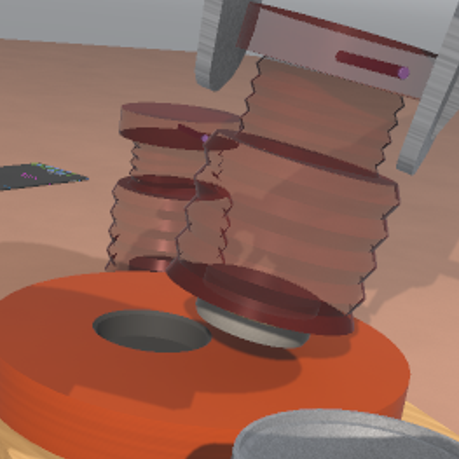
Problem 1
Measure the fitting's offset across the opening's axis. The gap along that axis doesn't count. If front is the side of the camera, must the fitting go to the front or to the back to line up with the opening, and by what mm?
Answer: To the back, 15.4 mm.
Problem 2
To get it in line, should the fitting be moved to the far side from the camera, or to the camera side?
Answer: To the far side from the camera, 15.4 mm.
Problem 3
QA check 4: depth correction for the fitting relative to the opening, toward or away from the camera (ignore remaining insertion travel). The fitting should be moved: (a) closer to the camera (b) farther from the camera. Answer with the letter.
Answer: b
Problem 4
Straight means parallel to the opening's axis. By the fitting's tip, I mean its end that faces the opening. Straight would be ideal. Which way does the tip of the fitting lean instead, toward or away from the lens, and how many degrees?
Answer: Toward the lens, 4°
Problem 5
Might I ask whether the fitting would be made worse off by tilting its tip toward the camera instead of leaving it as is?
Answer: Yes
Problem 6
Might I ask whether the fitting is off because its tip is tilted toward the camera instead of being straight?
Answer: Yes
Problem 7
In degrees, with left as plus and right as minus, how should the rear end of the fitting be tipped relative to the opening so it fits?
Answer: +10°
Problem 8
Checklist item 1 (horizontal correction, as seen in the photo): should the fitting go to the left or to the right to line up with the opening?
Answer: Left
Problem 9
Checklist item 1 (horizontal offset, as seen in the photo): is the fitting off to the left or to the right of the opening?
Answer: Right
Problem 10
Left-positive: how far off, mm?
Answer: -23.4 mm
